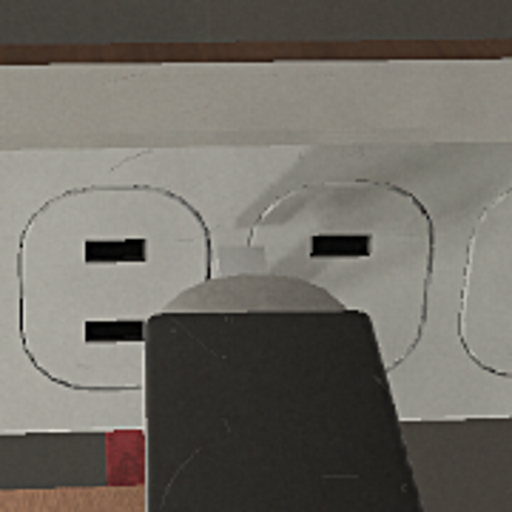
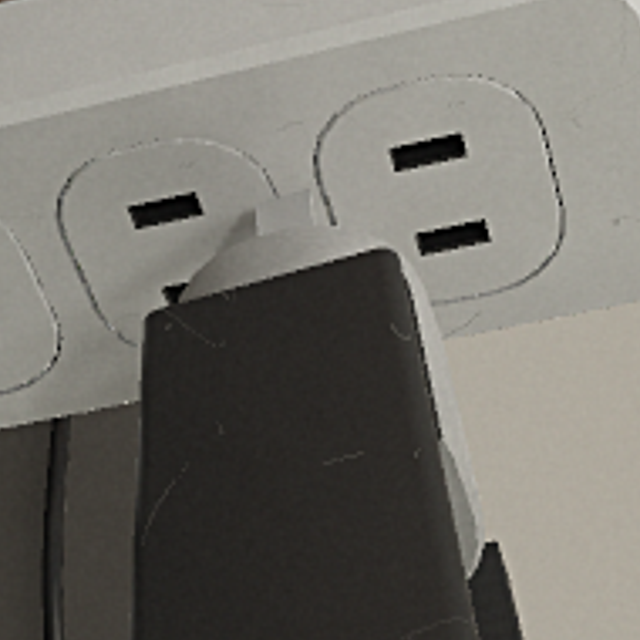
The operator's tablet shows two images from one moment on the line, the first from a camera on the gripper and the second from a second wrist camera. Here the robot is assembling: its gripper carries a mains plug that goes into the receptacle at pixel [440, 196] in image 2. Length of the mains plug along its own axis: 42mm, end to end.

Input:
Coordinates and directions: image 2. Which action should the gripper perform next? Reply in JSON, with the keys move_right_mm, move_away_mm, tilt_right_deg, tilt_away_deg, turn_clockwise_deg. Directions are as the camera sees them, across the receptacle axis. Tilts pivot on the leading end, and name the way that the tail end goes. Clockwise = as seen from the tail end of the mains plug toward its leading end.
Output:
{"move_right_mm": 16.4, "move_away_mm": -3.8, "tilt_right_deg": -3, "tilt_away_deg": 4, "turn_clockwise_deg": 2}

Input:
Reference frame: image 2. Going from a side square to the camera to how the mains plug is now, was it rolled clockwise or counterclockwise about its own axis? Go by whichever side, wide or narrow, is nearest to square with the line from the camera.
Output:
counterclockwise

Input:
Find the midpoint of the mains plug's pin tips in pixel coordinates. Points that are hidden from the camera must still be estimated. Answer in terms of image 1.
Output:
(239, 288)

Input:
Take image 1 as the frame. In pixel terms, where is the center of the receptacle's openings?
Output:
(115, 291)

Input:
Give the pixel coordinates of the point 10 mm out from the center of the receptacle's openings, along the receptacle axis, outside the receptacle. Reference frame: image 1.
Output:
(119, 333)

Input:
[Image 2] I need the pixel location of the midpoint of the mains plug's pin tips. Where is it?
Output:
(300, 243)

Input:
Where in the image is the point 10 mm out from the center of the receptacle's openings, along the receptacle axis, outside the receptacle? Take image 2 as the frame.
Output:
(449, 254)

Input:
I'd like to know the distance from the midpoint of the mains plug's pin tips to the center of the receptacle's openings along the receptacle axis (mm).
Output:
2 mm

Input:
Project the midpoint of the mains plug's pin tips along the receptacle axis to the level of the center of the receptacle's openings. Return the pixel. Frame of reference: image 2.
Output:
(299, 233)

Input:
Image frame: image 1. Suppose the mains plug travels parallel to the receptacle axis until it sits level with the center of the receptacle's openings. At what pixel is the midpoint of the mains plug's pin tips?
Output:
(237, 282)
